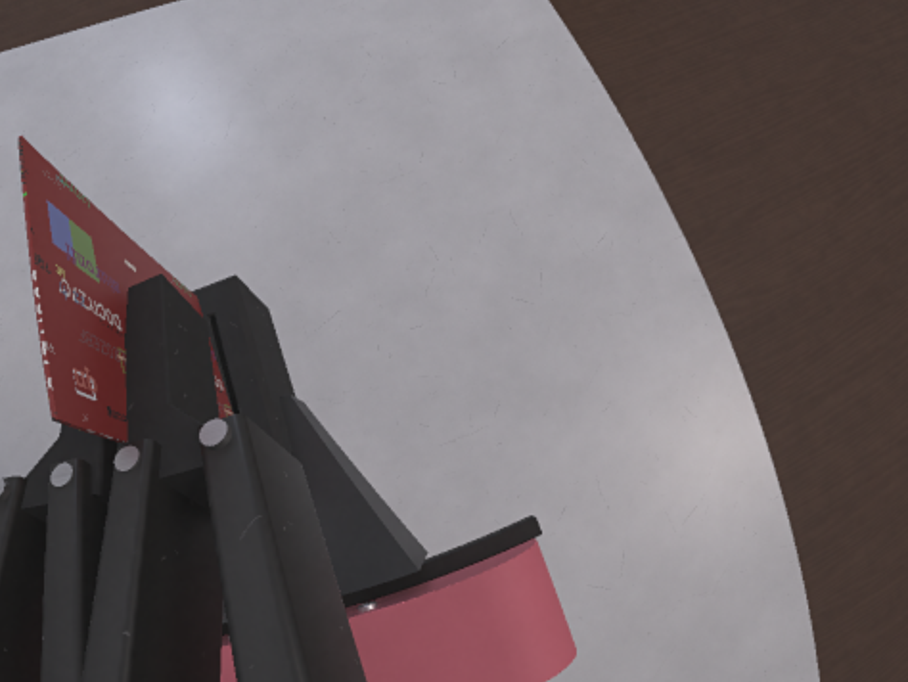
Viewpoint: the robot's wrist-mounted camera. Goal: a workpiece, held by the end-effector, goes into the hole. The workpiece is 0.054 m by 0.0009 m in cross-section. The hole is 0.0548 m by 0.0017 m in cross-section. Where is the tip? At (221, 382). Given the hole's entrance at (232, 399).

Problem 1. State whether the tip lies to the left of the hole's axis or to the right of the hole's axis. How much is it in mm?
right, 0.6 mm
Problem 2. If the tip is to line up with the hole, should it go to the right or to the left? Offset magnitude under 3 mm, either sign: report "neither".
neither
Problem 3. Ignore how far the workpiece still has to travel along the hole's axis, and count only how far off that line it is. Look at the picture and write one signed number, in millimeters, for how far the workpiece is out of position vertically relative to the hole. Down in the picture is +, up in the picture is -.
-2.9 mm
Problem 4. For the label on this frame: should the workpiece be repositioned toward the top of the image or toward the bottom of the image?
Bottom
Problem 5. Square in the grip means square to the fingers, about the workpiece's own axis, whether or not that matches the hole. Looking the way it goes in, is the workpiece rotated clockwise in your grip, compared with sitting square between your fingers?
No
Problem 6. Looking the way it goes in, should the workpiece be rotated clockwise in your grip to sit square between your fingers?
Yes
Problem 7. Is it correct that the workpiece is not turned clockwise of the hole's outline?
Yes
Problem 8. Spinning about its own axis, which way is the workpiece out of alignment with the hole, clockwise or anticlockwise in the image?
It's out anticlockwise.
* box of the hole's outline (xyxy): [208, 316, 258, 489]
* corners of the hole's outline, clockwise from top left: (208, 318), (214, 316), (258, 487), (253, 489)
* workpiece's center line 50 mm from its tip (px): (134, 328)
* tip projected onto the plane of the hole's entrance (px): (234, 389)
